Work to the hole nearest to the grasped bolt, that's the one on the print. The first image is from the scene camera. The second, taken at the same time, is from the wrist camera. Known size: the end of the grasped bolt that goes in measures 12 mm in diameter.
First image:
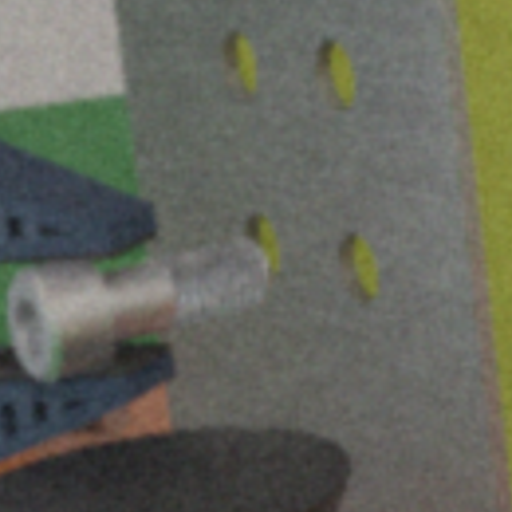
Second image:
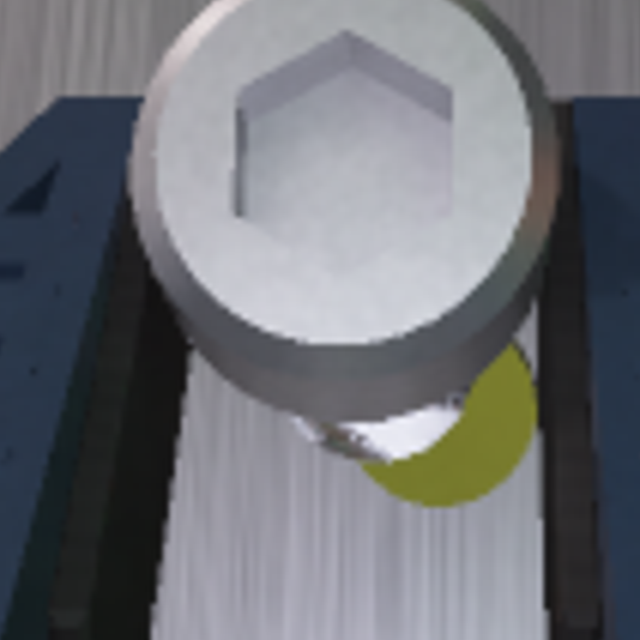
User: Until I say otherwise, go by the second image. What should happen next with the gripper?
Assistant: Move the grasped bolt 3.6 mm right and 1.2 mm up in the image. Then push it straight in.
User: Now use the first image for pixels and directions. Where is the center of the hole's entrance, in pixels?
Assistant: [358, 268]
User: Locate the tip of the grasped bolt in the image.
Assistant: [254, 272]
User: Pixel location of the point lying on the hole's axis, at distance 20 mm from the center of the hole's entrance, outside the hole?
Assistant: [257, 294]
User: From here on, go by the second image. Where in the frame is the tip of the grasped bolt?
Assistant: [375, 356]
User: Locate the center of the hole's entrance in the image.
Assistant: [439, 401]
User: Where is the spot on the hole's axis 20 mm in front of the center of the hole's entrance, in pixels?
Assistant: [438, 332]
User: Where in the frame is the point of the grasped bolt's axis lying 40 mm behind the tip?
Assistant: [344, 157]
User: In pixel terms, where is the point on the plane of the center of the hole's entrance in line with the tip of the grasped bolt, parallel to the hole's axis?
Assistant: [383, 421]
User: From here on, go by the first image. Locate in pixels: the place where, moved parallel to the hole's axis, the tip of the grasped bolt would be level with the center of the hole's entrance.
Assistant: [352, 247]
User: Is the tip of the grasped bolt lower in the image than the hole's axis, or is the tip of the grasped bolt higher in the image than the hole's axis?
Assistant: higher
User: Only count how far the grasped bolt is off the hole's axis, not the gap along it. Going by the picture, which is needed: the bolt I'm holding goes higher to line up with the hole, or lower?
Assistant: lower
